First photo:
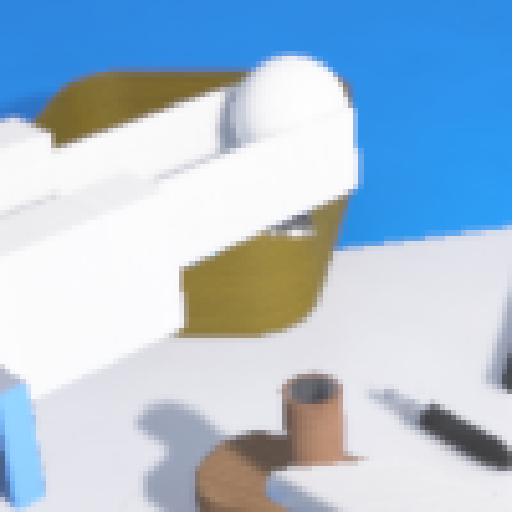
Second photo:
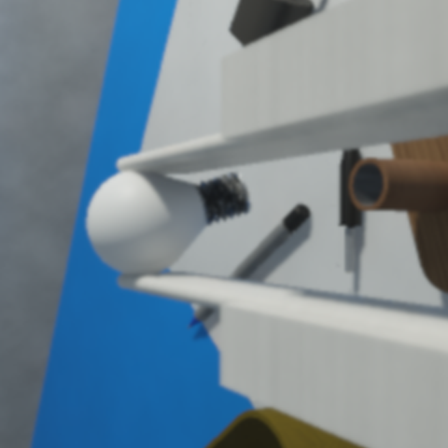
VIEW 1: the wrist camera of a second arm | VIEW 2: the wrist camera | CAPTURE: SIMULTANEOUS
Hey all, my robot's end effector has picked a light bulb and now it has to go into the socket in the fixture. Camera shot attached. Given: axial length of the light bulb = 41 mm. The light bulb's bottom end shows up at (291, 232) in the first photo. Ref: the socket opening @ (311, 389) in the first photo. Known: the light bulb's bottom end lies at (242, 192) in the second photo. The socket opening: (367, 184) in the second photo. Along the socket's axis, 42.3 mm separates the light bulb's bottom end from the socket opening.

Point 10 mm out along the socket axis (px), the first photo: (309, 354)
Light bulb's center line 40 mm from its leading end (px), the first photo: (290, 61)
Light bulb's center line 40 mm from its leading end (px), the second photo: (93, 237)
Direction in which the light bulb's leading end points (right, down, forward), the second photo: [0.95, -0.29, 0.10]
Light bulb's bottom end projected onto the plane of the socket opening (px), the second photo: (369, 195)
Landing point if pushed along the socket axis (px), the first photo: (301, 385)

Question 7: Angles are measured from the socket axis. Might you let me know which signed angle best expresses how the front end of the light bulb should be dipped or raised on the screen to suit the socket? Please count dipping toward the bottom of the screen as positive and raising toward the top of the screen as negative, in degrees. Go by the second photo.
+18.1°

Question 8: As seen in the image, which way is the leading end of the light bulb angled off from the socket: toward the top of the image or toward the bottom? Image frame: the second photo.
top

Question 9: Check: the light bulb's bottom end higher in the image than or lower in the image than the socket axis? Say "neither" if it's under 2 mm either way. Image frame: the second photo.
Lower

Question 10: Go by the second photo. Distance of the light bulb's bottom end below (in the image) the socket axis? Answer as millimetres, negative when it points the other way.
3.1

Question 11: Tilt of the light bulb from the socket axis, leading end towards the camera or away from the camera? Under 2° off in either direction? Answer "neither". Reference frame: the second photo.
Towards

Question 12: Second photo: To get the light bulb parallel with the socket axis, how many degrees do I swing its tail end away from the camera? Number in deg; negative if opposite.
-18.4
